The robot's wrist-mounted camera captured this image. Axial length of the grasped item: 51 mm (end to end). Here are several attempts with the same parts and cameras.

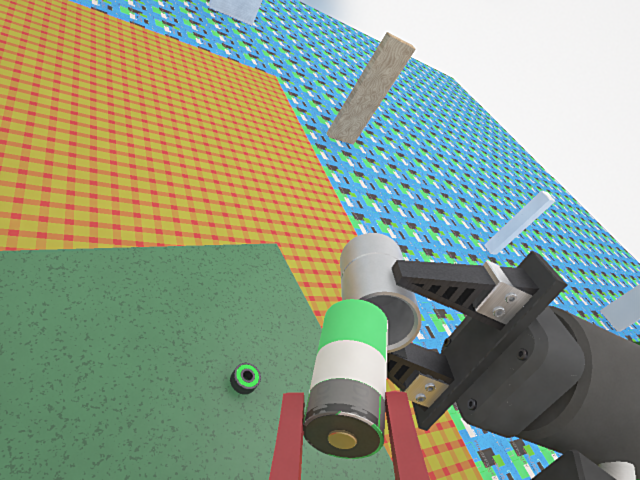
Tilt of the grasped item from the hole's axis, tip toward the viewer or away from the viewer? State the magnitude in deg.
6 deg toward
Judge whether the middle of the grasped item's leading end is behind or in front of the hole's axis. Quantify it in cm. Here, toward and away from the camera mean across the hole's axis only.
0.44 cm in front
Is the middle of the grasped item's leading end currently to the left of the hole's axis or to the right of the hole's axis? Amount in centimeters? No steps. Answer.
1.07 cm left
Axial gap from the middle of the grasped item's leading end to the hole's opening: 0.23 cm

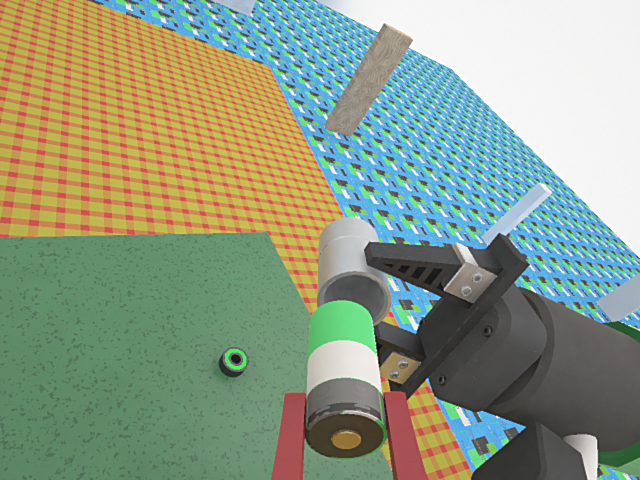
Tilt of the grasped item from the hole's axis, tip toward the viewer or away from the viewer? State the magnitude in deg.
4 deg toward
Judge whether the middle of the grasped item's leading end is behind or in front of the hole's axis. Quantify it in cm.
0.09 cm behind
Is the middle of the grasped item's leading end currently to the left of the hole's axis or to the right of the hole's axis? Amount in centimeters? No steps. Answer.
0.62 cm left
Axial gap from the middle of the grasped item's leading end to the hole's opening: 1.26 cm

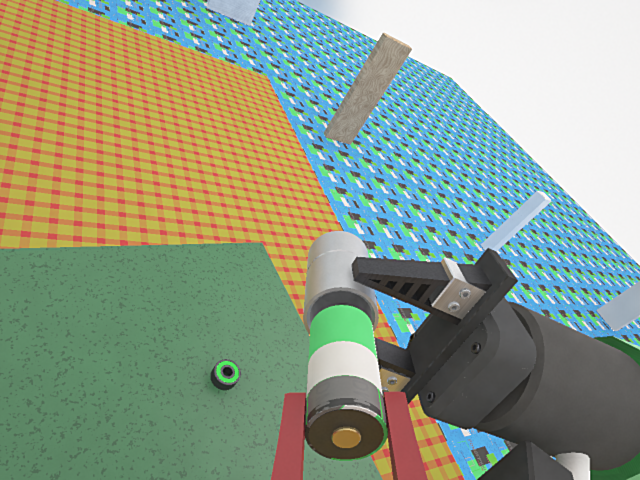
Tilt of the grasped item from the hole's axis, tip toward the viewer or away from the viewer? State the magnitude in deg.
0 deg
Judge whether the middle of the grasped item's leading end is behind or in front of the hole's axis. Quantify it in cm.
0.00 cm
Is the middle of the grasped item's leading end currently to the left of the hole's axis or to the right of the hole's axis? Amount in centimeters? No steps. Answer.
0.00 cm
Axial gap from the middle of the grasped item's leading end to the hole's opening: 0.74 cm

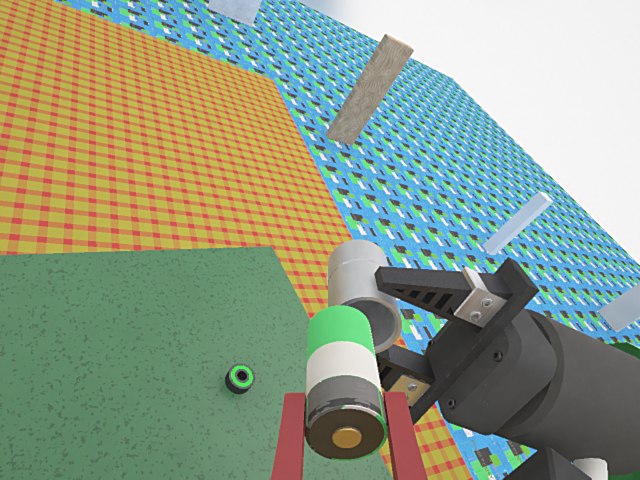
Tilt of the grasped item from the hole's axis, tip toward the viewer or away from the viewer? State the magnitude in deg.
0 deg
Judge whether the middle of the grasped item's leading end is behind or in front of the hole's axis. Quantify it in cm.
0.66 cm in front
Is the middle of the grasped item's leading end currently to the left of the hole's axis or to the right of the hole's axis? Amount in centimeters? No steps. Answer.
1.12 cm left
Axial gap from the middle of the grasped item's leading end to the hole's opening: 0.87 cm

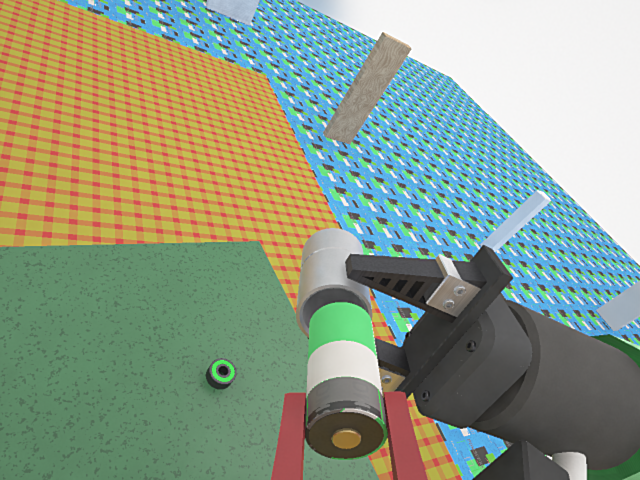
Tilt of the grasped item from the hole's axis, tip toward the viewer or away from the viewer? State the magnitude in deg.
3 deg toward
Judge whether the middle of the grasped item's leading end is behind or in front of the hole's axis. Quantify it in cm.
0.05 cm behind
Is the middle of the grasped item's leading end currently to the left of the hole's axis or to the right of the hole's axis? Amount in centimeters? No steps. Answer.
0.26 cm right
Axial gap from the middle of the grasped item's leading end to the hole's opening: 0.60 cm

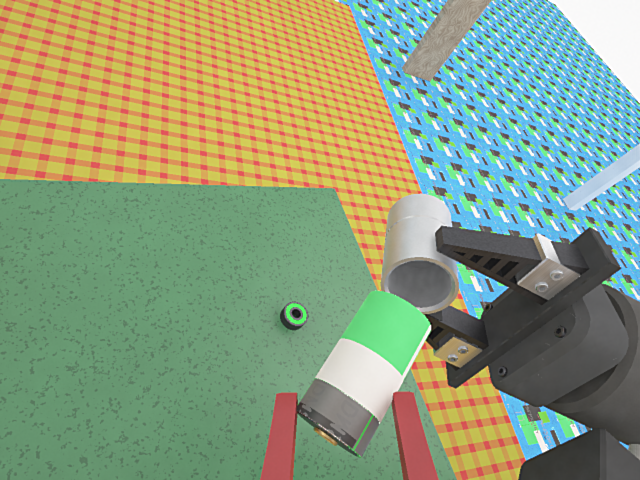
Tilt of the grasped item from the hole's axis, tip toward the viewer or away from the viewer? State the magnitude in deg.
20 deg toward
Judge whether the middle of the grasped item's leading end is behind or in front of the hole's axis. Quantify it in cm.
0.87 cm in front
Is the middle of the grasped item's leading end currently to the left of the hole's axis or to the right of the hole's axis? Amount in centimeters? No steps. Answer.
0.75 cm left
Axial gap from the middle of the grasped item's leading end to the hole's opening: 2.38 cm

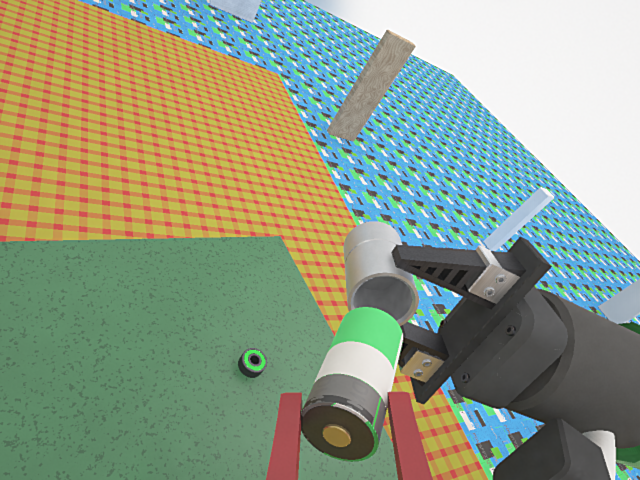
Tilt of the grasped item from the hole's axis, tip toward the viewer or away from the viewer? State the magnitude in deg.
4 deg away
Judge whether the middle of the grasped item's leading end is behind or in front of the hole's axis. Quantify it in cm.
0.21 cm in front
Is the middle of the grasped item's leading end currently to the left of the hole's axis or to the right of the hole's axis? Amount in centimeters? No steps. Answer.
0.71 cm left
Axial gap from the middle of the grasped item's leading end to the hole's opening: 2.14 cm
